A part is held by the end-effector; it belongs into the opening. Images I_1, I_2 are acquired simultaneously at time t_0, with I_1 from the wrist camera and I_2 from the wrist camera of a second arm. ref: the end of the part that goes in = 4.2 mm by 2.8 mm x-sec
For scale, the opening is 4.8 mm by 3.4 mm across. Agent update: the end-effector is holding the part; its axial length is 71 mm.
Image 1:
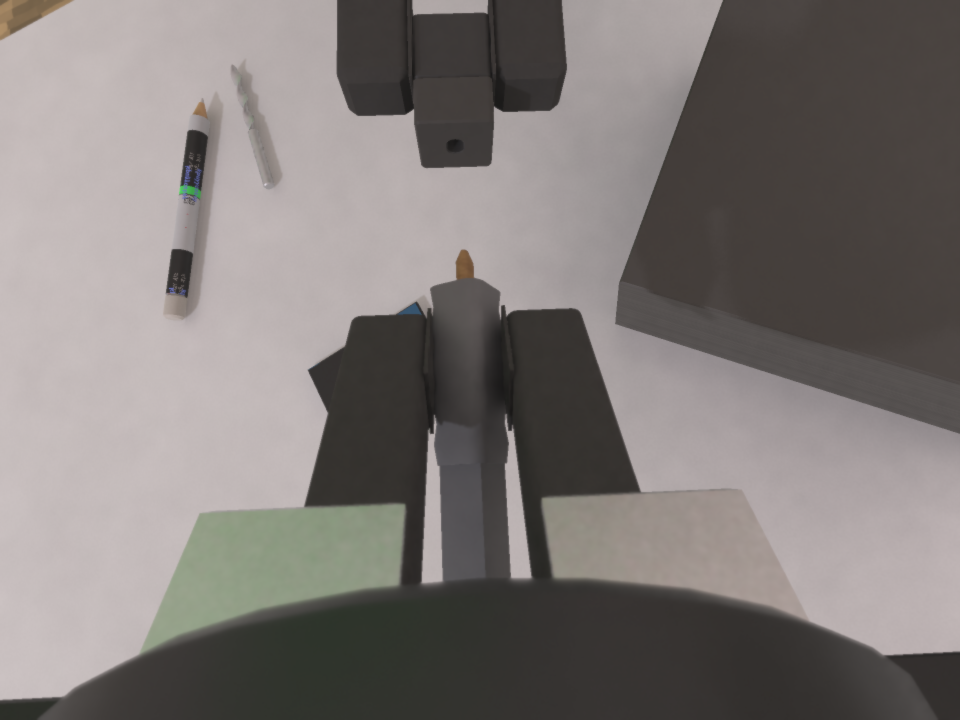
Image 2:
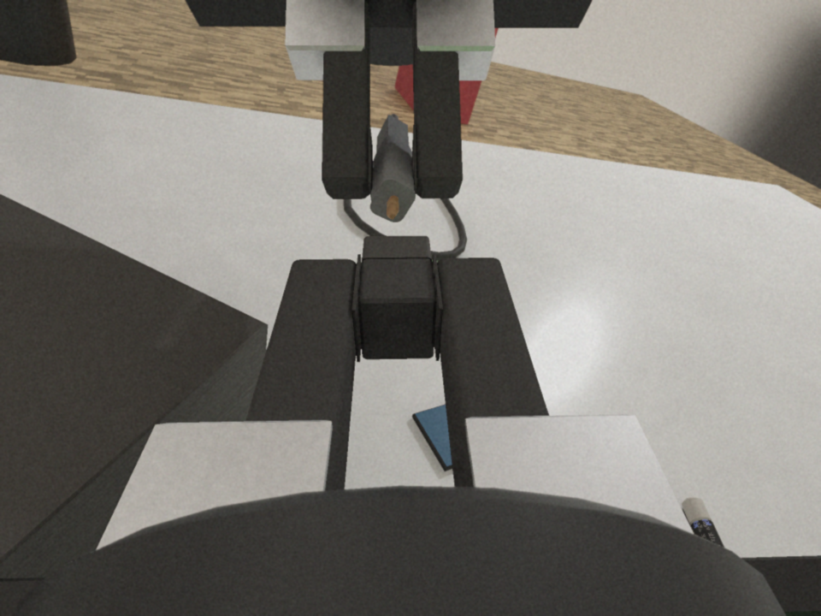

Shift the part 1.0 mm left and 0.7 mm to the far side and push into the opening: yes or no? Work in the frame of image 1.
No. Swing the part's rear end 3 degrees to the far side, pivoting on its tip. Roll it 29 degrees clockwise, as seen from its rear end. Then make that move, and push it straight in.
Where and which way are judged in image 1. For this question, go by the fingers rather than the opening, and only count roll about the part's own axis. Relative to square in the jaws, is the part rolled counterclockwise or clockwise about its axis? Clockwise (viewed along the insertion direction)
counterclockwise
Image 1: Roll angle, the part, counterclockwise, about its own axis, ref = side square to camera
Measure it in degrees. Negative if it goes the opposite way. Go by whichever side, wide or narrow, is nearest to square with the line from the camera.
29
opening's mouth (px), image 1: (455, 146)
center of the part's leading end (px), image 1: (464, 251)
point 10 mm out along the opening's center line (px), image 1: (457, 192)
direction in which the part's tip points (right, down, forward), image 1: [-0.04, -0.97, 0.22]
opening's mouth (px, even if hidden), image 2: (396, 265)
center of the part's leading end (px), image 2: (392, 216)
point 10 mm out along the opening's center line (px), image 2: (396, 243)
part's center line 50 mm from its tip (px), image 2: (392, 143)
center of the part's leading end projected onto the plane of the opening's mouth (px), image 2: (392, 262)
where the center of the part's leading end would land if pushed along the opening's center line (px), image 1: (460, 144)
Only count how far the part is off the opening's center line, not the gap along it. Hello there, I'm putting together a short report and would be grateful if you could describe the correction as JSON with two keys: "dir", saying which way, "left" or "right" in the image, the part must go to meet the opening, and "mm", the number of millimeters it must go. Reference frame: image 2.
{"dir": "right", "mm": 1.0}
